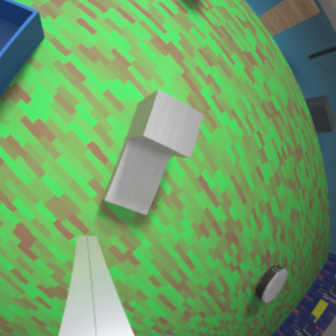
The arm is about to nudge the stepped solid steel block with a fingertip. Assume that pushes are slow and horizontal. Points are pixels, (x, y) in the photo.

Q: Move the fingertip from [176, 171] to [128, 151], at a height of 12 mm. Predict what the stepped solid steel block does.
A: It slides, and turns clockwise by about 50° (seen from above).
